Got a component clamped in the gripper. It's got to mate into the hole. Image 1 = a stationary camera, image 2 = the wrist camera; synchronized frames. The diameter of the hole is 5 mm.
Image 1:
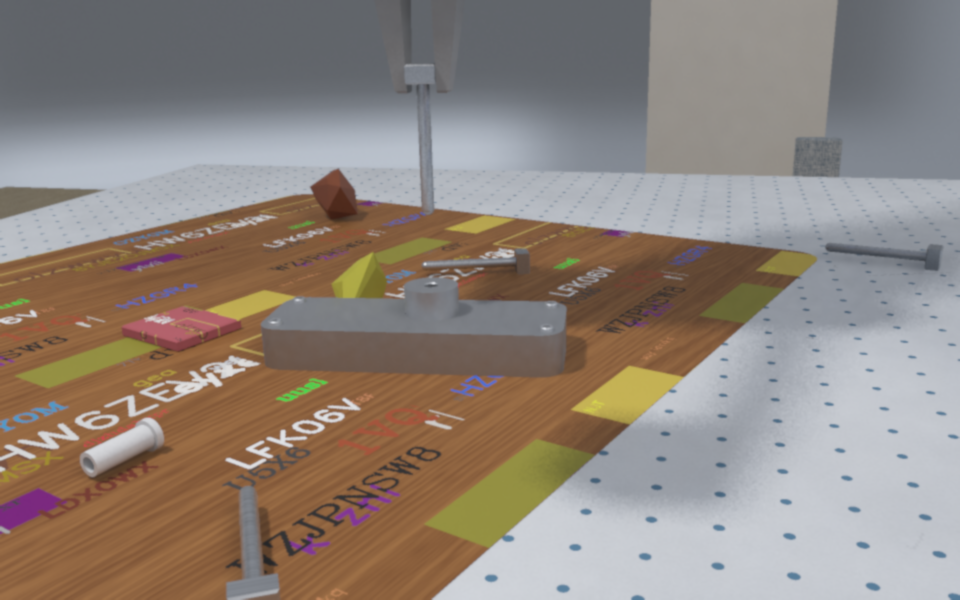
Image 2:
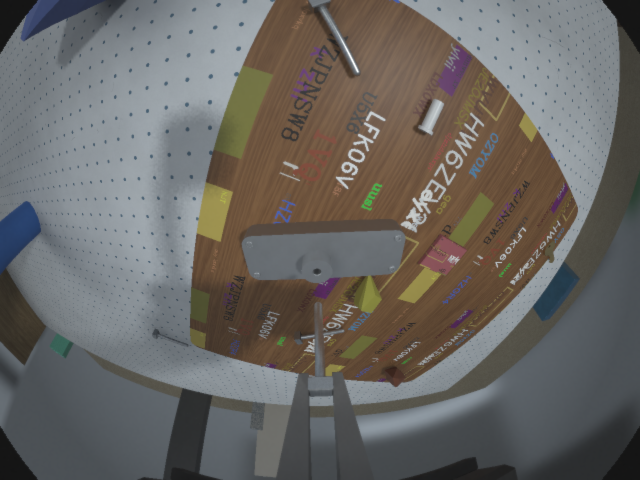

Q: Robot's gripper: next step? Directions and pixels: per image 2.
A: It's lined up and straight, so slide it straight in.

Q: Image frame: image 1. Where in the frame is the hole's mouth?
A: (431, 284)

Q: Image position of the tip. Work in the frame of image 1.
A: (428, 214)

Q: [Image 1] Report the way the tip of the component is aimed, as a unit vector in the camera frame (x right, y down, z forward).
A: [0.02, 0.95, 0.30]

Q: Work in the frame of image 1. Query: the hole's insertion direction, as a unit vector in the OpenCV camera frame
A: [0.02, 0.95, 0.30]

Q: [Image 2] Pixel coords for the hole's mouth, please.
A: (317, 272)

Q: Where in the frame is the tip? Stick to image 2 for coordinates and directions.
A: (318, 303)

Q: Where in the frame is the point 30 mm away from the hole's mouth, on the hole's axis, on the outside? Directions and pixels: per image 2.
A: (318, 311)

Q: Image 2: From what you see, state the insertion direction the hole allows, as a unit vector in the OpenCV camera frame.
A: [-0.03, -0.55, 0.83]

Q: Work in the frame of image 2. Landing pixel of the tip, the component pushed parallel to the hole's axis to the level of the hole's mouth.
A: (317, 272)

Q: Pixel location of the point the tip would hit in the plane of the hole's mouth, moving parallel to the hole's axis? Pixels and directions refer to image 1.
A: (431, 284)
